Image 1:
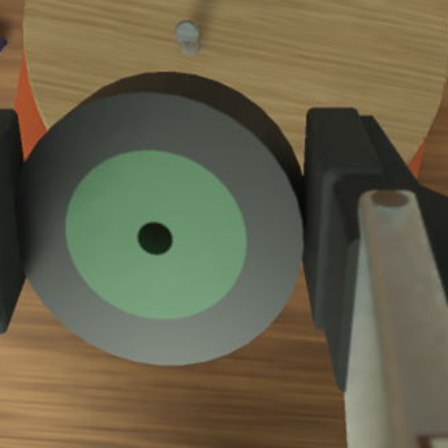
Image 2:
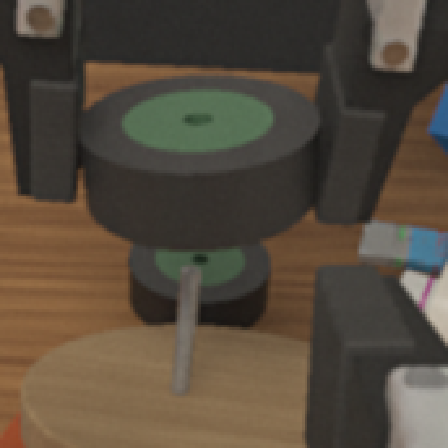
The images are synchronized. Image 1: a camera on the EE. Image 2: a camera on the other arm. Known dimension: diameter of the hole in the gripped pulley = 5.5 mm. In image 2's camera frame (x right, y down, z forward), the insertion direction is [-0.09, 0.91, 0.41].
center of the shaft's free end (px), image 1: (186, 31)
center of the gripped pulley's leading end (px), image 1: (174, 202)
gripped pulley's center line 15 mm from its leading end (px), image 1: (155, 237)
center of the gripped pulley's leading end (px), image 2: (201, 195)
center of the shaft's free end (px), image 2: (191, 268)
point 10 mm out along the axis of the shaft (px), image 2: (195, 225)
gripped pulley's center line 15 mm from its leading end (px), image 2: (198, 121)
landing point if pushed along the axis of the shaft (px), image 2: (190, 309)
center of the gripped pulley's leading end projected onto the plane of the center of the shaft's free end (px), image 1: (179, 190)

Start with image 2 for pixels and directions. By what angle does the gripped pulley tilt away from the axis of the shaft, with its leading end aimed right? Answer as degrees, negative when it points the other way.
7.1

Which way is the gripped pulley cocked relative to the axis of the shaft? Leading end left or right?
right

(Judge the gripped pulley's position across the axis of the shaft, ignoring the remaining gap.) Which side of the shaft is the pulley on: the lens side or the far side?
the lens side

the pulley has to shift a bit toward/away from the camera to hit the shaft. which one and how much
away, 31 mm

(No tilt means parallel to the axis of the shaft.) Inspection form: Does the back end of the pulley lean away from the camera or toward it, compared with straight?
The back end leans 15.3° toward the camera.

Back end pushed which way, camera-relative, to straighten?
Away from the camera.
